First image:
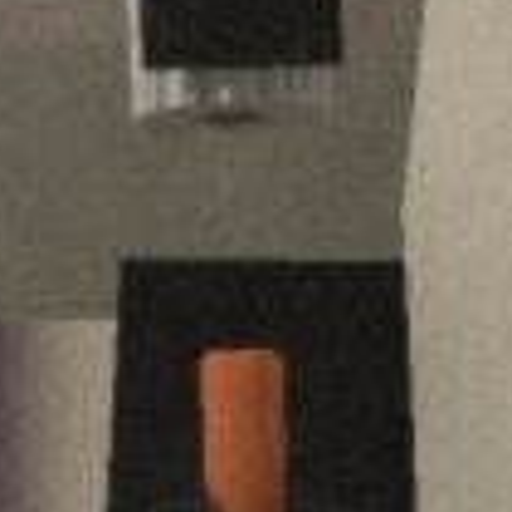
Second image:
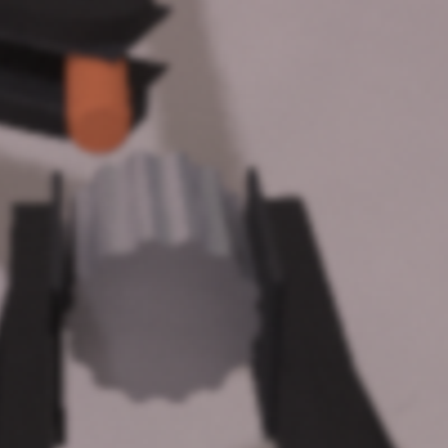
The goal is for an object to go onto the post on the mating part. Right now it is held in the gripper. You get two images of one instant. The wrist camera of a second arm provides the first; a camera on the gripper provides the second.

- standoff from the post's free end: 24.5 mm
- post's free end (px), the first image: x=241, y=352
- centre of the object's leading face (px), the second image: x=153, y=230
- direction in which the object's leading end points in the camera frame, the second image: [0.00, -0.40, 0.92]
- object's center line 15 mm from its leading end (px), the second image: x=161, y=301
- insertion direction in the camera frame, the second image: [0.00, -0.40, 0.92]
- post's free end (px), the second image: x=99, y=130
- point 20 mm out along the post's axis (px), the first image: x=232, y=152
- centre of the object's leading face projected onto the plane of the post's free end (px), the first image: x=242, y=354
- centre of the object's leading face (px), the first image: x=232, y=117
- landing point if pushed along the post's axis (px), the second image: x=142, y=134

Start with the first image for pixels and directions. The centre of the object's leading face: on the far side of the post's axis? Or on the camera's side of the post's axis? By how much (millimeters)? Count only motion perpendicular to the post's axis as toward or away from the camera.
far side, 5.5 mm

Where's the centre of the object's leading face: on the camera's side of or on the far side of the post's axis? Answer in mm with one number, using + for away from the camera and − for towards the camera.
5.5
